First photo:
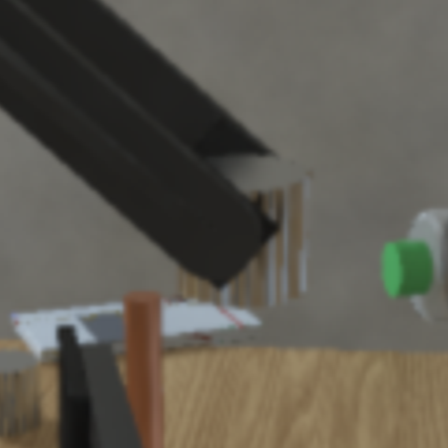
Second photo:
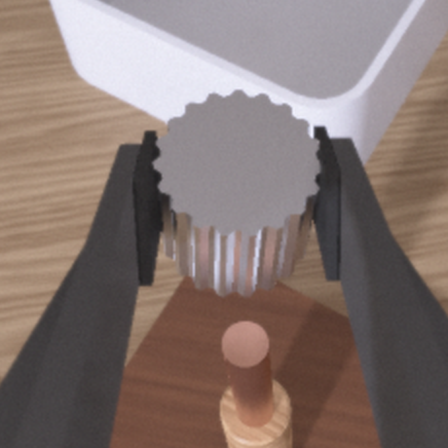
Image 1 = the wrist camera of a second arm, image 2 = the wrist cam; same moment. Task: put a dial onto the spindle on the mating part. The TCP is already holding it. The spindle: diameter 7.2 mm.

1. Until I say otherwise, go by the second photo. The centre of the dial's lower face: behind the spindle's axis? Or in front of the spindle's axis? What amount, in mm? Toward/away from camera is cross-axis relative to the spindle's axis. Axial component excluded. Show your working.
The second photo: leading end at [234, 227], spindle at [245, 344]
The first photo: leading end at [240, 285], spindle at [142, 296]
Let g be the gap along the axis, d the offset away from the second photo's camera, and s the offset to the right in the second photo
s ≈ 1.0 mm
In the second photo it looks 18.1 mm out along the axis: 0.32 g + 0.95 d - 0.01 s = 18.1
In the first photo it looks 1.6 mm out along the axis: 0.96 g - 0.05 d - 0.28 s = 1.6
Solving: g = 2.9 mm, d = 18.1 mm
Answer: 18.1 mm behind
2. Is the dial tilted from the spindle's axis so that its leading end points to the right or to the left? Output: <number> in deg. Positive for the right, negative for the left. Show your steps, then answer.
Leading end at [234, 227]
20 mm back along its center line: [238, 164]
If it were straight, that would be at [226, 167]
The difference has a component of 12.1 px to the right
At about 7.11 px/mm, that's 12.1 / 7.11 = 1.7 mm
Its top leans asin(1.7 / 20) = 5° that way, so its leading end points to the left
Answer: -5
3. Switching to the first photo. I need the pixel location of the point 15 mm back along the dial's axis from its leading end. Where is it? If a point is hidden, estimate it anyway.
[241, 206]
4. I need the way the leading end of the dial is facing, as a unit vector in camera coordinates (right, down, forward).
[0.07, 0.91, 0.41]
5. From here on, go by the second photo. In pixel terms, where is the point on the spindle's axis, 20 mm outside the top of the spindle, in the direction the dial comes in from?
[237, 296]
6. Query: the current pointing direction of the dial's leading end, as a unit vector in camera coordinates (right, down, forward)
[-0.01, 0.51, 0.86]
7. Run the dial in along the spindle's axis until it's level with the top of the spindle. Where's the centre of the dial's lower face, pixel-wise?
[235, 235]
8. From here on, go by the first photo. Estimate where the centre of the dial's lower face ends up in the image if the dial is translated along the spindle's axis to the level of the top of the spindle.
[240, 300]
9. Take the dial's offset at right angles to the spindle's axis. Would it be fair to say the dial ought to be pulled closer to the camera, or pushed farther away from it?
pushed
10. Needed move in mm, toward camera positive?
-3.3 mm
